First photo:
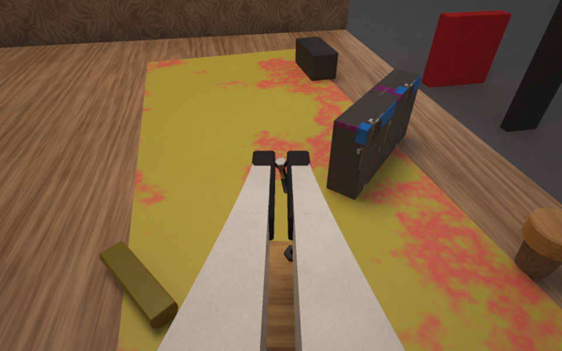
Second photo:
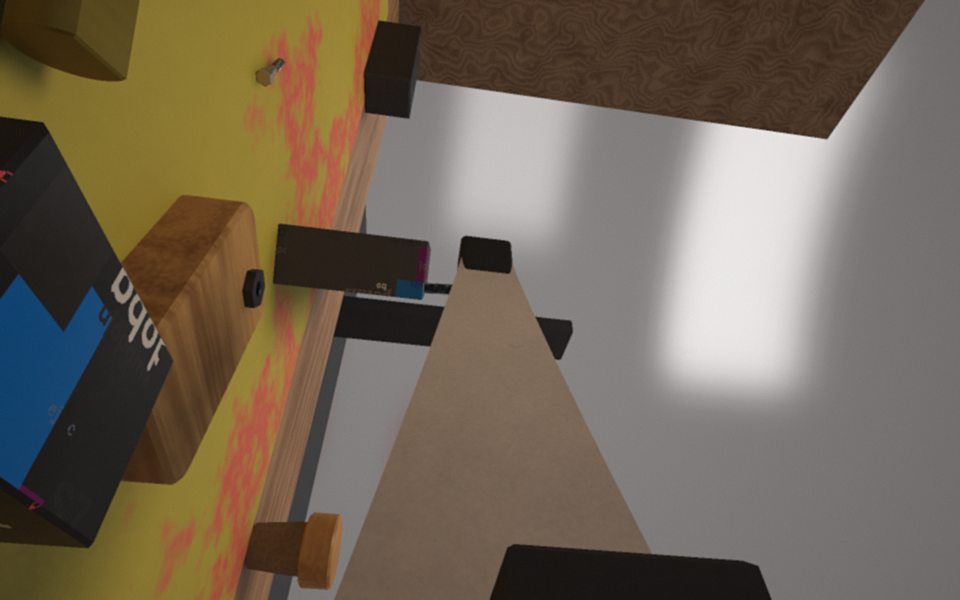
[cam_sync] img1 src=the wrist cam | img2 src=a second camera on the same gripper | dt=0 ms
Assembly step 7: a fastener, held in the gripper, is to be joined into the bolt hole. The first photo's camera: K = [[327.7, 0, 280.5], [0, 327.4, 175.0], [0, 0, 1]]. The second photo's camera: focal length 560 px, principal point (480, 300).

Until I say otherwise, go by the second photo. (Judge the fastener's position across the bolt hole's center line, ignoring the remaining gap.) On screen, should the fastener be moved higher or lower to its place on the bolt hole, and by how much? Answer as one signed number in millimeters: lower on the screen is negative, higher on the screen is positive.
-4.9 mm
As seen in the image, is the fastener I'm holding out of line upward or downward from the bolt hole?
upward
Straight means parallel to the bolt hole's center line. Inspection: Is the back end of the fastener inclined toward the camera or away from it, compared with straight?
The back end is inclined 10° toward the camera.
